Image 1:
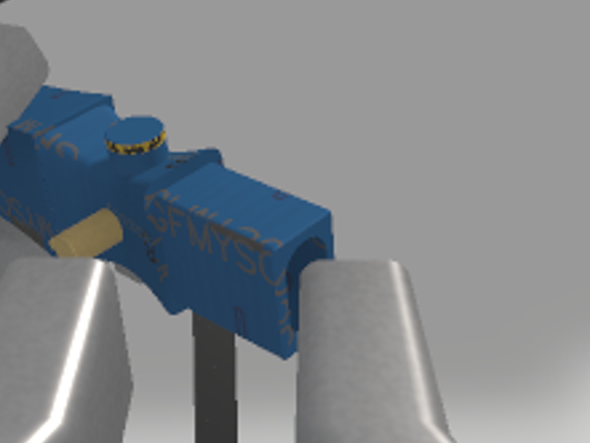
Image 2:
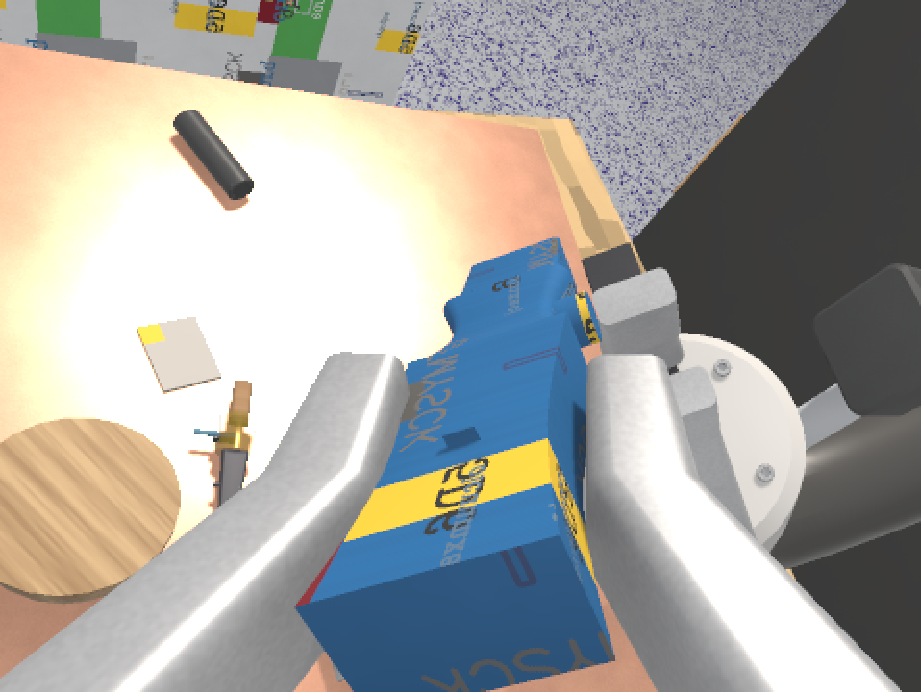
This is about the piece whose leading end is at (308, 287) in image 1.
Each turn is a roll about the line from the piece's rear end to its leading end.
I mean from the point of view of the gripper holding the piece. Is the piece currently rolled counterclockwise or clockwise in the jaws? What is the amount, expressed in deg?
20° counterclockwise

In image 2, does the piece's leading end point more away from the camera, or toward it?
away

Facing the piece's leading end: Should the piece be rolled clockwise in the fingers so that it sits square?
no

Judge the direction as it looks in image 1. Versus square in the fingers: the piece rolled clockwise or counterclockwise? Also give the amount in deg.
20° clockwise

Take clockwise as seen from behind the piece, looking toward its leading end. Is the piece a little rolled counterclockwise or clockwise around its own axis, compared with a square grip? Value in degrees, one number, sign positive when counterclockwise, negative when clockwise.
+20
